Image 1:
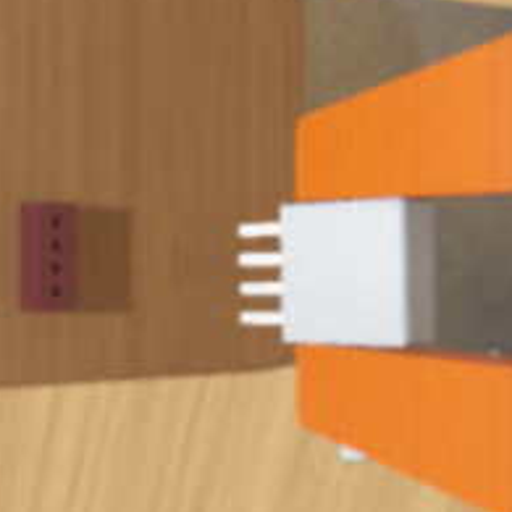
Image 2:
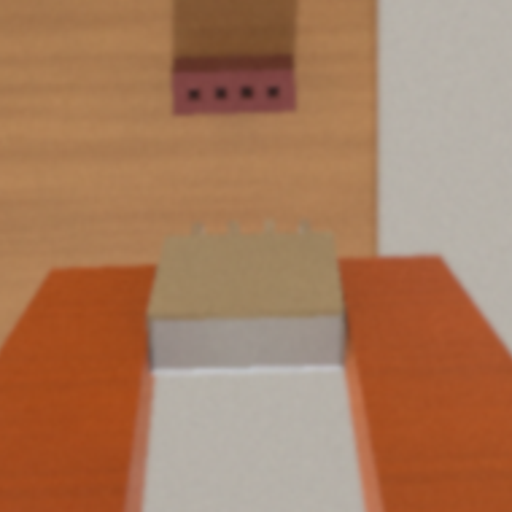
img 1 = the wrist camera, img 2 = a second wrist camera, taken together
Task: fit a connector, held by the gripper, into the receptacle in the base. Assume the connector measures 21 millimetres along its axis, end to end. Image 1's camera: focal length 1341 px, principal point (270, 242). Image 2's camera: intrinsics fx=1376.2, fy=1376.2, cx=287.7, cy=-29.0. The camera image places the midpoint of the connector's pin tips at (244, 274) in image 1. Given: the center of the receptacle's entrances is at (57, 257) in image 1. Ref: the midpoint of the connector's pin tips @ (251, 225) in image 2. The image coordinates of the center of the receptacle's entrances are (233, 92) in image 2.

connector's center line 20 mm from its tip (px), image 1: (410, 271)
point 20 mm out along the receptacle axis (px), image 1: (148, 258)
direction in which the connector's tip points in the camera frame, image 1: [-0.65, 0.03, 0.76]
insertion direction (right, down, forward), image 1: [-0.57, 0.00, 0.82]
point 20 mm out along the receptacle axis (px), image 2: (234, 171)
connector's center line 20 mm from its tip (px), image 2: (246, 336)
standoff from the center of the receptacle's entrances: 34 mm
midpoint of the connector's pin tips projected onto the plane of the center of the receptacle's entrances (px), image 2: (246, 76)
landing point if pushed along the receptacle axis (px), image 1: (71, 268)
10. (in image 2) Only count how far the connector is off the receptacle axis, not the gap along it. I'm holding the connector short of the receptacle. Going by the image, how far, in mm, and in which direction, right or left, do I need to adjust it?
1 mm, left
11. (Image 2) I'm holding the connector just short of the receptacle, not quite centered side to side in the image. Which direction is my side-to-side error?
Rightward.
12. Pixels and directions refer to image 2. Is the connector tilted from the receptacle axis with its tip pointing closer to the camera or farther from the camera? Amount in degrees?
farther, 6°
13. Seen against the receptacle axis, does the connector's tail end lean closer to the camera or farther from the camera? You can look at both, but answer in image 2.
closer
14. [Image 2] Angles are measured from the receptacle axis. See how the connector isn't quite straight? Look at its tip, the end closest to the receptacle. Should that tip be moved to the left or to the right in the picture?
Left
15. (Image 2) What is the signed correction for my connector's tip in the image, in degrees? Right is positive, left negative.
-2°
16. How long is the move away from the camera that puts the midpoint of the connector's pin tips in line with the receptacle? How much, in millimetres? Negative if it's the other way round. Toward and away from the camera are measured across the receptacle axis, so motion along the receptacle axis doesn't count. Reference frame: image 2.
2
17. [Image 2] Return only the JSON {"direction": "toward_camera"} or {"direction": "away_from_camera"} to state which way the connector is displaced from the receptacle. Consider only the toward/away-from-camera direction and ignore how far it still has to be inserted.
{"direction": "toward_camera"}
